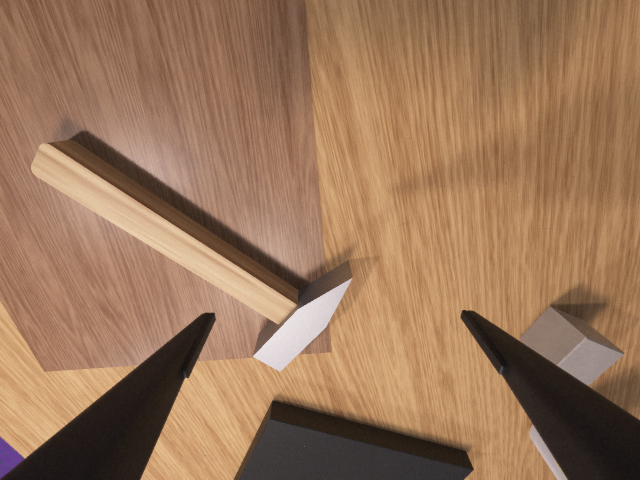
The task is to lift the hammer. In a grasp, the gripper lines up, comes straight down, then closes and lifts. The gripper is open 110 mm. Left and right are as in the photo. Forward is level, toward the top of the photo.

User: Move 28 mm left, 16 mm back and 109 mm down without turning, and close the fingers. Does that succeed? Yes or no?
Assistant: No
